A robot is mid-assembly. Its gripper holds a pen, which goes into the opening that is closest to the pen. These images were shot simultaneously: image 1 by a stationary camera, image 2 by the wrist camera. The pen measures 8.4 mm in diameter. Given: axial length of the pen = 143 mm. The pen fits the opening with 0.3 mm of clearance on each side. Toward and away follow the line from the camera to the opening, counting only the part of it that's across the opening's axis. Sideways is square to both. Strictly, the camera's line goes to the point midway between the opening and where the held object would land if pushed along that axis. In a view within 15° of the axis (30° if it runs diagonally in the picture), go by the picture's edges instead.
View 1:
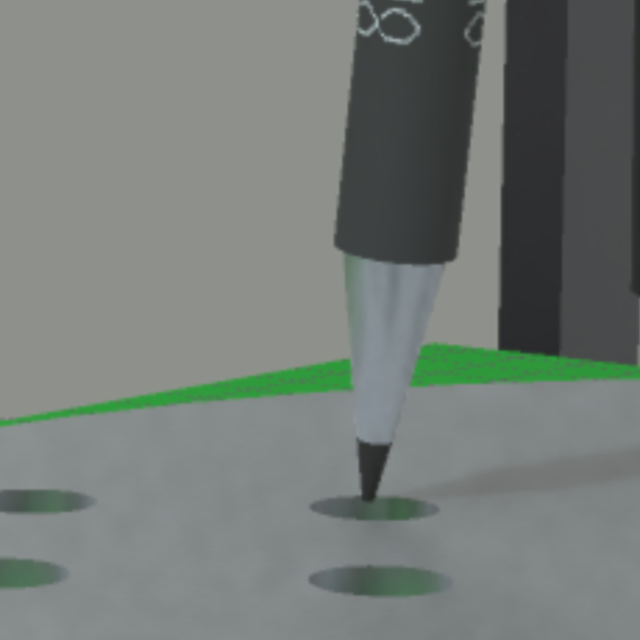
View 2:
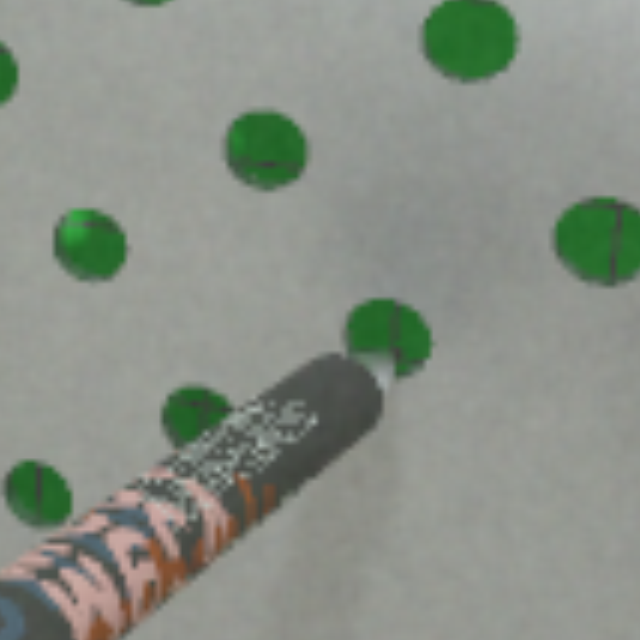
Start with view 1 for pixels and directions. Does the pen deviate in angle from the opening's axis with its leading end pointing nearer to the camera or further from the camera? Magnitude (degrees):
7 degrees further
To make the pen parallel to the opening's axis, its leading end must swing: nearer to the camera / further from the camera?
nearer
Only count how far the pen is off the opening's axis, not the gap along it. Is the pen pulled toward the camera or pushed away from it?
pushed
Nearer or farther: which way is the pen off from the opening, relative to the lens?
Farther
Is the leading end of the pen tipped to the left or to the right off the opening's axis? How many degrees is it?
5 degrees left
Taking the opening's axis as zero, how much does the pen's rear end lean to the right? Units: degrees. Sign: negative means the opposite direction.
5
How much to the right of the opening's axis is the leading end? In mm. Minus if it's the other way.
-0.5
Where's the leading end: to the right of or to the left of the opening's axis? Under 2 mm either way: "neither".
neither
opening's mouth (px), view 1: (374,507)
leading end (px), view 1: (368,500)
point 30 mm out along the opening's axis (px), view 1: (383,66)
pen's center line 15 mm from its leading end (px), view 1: (391,288)
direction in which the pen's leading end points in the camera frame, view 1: [-0.10, 0.98, 0.18]
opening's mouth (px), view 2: (386,339)
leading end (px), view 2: (398,351)
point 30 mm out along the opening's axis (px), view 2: (324,445)
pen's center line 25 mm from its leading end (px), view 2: (311,417)
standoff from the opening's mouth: 0.2 mm
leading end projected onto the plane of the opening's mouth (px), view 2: (398,350)
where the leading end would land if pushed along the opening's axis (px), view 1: (367,503)
